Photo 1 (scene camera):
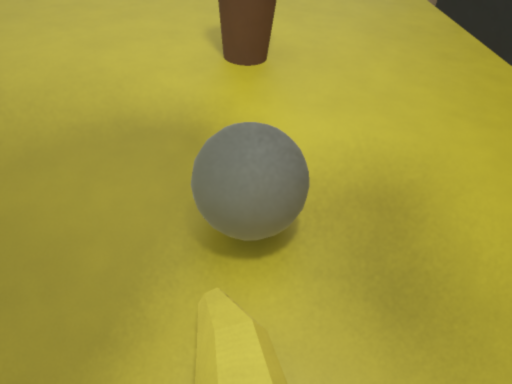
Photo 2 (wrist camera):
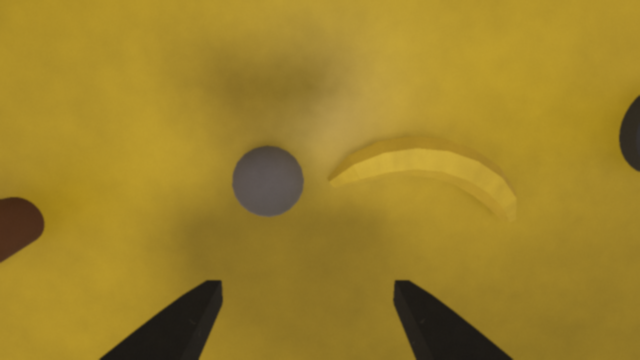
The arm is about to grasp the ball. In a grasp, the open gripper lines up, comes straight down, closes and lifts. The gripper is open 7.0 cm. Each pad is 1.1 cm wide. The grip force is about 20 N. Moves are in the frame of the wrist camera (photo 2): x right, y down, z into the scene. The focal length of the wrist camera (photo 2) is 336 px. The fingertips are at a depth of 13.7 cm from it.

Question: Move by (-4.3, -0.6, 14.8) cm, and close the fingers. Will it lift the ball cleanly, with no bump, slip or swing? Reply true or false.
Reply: false

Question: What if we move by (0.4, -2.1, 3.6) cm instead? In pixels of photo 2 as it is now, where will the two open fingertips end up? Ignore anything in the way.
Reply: (249, 226) and (385, 226)

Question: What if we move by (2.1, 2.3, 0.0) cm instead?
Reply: (273, 346) and (444, 345)

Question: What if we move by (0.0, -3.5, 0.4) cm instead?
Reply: (225, 204) and (391, 205)

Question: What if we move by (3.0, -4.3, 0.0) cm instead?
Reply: (295, 185) and (465, 186)

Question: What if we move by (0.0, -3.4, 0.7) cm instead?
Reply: (227, 206) and (390, 207)

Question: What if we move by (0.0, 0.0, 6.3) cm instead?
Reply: (253, 255) and (370, 256)

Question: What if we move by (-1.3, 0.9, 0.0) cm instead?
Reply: (191, 314) and (362, 313)
